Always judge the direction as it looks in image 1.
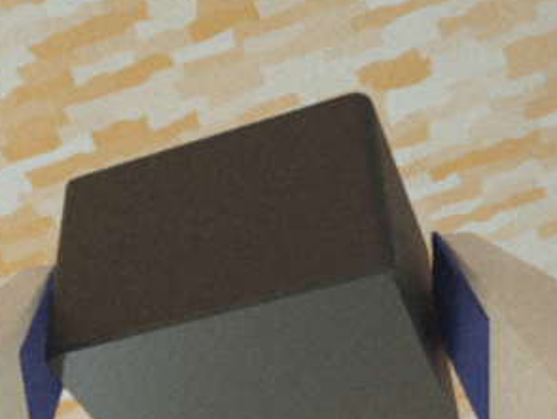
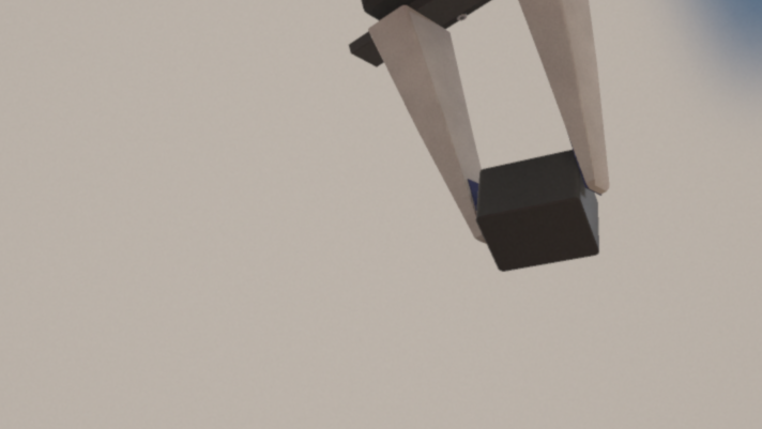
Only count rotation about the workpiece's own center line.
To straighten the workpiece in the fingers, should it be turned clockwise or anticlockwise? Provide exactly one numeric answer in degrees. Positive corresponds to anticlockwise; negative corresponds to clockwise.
-17.5
